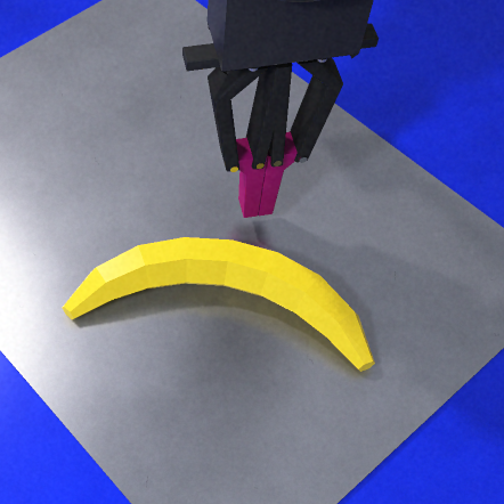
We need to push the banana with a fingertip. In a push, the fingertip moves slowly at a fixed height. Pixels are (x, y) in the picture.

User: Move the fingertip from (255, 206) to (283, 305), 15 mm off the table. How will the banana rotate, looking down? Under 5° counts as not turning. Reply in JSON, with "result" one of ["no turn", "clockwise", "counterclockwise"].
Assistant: {"result": "clockwise"}
